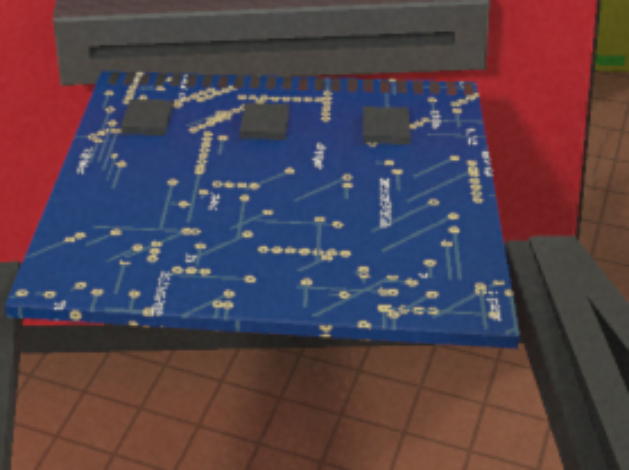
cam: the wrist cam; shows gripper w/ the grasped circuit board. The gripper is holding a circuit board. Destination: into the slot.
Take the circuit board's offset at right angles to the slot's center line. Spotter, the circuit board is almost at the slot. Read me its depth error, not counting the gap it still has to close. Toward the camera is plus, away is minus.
-1.4 mm
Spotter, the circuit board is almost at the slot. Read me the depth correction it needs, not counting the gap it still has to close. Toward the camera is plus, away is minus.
+1.4 mm
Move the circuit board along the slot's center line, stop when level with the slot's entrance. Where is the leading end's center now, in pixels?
(281, 53)
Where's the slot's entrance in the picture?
(269, 45)
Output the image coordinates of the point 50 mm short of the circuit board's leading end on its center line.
(255, 310)
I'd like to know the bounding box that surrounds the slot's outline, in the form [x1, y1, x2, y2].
[88, 31, 454, 58]
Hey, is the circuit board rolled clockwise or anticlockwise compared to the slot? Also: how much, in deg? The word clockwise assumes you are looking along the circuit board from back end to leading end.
clockwise, 1 degree
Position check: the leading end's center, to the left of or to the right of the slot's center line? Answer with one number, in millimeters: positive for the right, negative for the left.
1.5
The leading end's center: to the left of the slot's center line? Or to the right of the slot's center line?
right
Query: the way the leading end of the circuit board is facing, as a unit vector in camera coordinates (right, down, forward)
[0.17, -0.33, 0.93]
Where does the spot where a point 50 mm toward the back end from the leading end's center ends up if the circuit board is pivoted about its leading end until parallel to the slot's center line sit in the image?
(313, 372)
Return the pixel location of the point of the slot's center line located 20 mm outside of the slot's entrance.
(277, 135)
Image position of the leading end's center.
(284, 81)
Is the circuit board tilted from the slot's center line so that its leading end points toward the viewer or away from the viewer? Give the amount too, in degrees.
away, 9 degrees
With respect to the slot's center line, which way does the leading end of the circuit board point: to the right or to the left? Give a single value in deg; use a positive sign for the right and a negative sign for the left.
6
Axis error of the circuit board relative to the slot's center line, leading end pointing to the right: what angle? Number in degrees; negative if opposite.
6
